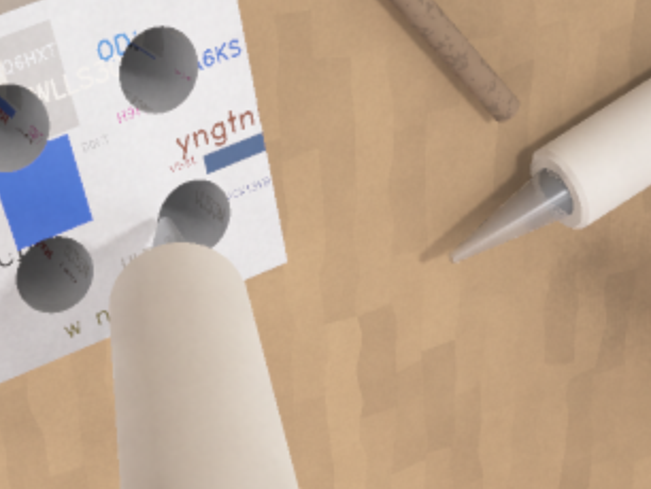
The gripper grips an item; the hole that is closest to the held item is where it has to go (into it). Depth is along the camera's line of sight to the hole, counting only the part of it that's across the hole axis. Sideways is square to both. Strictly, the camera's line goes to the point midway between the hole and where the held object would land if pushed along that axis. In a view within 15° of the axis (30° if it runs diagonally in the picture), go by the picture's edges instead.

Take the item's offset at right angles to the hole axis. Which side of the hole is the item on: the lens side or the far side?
the lens side

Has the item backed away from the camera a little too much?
No

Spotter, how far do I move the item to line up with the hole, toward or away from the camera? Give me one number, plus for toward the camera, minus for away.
-5.5 mm

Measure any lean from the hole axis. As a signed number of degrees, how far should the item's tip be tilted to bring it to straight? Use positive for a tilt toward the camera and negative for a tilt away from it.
+12°

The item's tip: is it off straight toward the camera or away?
Away, by 12°.

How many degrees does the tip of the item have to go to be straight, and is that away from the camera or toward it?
12°, toward the camera

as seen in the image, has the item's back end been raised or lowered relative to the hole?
it's been lowered.
